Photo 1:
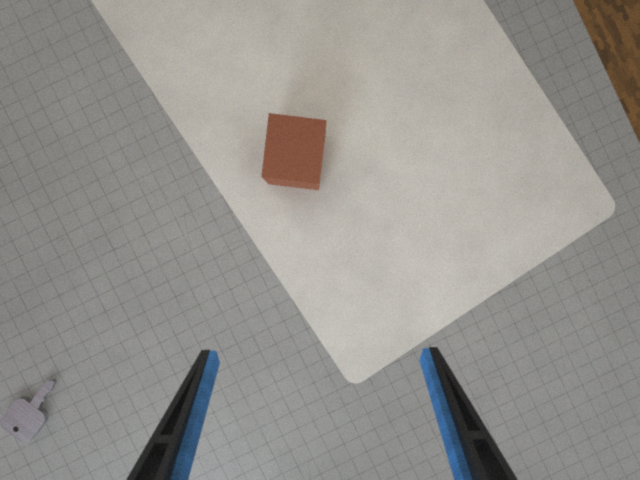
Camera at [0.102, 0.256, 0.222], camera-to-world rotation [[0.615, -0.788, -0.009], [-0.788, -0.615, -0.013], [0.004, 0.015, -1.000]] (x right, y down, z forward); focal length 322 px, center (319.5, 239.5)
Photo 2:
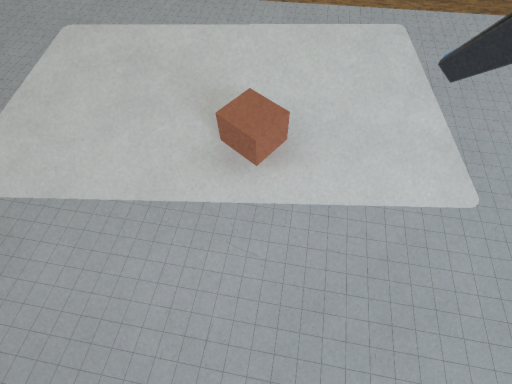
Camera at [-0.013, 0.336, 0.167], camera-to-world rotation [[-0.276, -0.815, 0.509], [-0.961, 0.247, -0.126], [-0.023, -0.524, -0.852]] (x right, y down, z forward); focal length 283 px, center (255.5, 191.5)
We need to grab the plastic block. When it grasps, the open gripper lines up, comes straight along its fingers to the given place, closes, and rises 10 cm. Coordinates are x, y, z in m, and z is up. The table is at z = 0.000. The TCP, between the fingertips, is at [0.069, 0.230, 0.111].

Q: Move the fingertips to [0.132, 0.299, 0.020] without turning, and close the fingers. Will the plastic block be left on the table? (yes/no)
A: no

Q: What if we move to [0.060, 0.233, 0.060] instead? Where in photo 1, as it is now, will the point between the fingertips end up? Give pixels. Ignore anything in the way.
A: [303, 328]

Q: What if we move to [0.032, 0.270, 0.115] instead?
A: [157, 375]
